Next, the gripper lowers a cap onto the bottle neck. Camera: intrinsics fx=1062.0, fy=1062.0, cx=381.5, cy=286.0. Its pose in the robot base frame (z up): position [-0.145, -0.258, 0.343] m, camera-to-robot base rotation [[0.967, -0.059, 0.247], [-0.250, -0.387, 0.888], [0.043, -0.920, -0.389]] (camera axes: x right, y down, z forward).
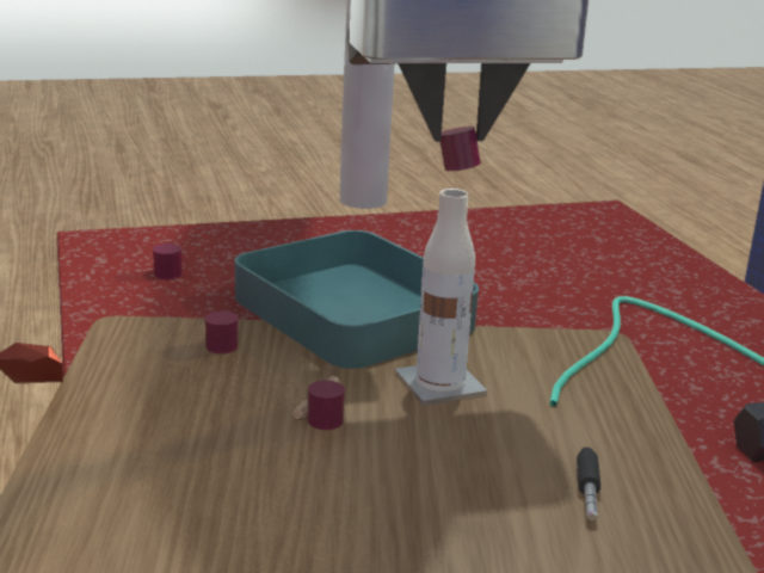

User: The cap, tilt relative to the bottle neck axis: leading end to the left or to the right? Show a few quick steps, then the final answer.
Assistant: Leading end at (462, 166)
20 mm back along its center line: (457, 135)
If it were straight, that would be at (465, 135)
The difference has a component of 8.0 px to the left
At about 1.61 px/mm, that's 8.0 / 1.61 = 5.0 mm
Its back end leans asin(5.0 / 20) = 14° that way, so its leading end points to the right
Answer: right
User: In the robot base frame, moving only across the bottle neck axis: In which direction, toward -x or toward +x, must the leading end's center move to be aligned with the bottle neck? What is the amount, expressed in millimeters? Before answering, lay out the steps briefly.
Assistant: Move to the right ≈ -4.3 mm, along [0.94, -0.33, 0.00]
Move away from the viewer ≈ 0.1 mm, along [0.33, 0.94, 0.00]
x: -4.3 × 0.94 + 0.1 × 0.33 = -4.0 mm
Answer: -x, 4.0 mm
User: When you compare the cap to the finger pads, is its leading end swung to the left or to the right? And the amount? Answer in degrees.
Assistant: right, 12 degrees
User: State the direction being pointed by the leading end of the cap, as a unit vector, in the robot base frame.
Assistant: [0.20, -0.17, -0.96]
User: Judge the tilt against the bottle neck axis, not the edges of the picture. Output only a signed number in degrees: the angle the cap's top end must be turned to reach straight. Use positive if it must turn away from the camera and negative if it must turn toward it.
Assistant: -5
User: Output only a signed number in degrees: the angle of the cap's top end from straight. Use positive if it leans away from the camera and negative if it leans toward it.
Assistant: 5
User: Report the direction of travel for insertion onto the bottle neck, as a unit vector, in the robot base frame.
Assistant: [0.00, 0.00, -1.00]
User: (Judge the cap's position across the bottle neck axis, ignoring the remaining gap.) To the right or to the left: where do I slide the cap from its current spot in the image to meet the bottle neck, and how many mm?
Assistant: To the left, 4.3 mm
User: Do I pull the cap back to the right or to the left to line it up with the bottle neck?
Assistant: left
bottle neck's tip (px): (454, 193)
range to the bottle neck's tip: 67.8 cm
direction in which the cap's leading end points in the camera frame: [0.20, 0.94, 0.28]
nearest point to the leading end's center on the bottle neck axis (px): (456, 166)
